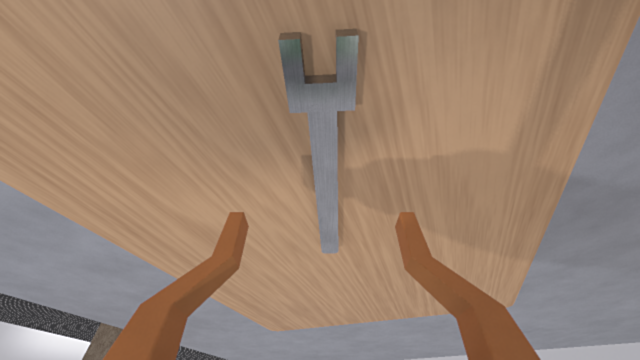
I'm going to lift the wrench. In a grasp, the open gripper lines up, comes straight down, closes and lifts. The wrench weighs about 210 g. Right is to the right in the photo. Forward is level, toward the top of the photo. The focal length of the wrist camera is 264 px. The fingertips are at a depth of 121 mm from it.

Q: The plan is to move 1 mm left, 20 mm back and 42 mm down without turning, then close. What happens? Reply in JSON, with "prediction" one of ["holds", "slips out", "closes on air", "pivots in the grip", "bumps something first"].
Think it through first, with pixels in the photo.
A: Open fingertips: [264, 183] and [374, 183]
Their height above the table: 14 mm
Way in: clear.
Between the pads: nothing. They close 5 mm short of it.
Answer: {"prediction": "closes on air"}

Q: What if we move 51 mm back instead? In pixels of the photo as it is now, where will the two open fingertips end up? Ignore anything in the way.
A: [263, 269] and [379, 269]

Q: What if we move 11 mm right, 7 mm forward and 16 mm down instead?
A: [273, 184] and [417, 184]
